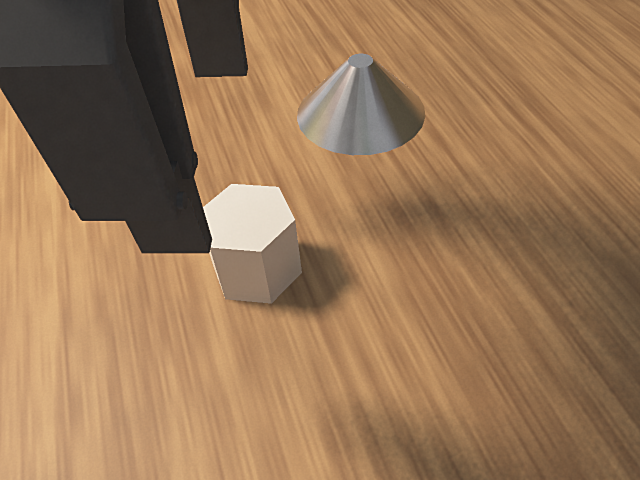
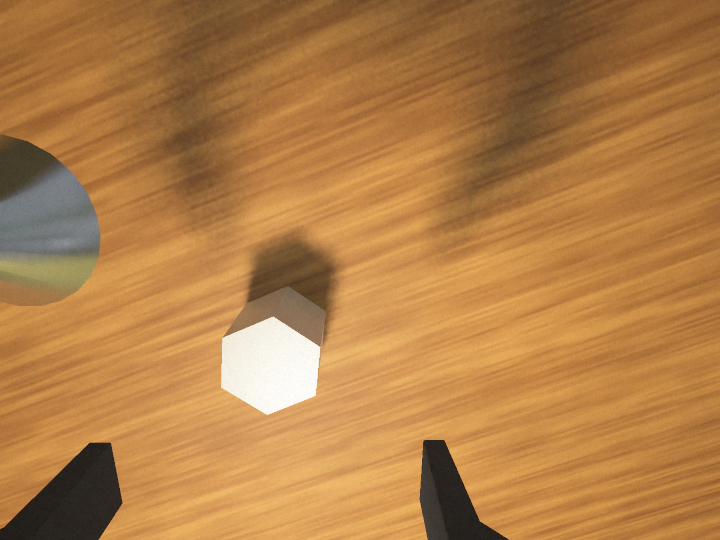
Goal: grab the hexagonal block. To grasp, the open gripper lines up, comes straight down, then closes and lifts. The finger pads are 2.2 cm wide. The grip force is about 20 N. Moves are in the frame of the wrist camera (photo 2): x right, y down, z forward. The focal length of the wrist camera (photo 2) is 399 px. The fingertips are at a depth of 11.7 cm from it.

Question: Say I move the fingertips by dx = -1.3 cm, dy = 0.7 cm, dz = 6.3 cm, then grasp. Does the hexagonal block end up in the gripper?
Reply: No

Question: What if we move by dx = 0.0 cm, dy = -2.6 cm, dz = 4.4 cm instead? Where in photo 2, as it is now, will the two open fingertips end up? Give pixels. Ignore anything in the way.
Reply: (183, 353) and (404, 352)
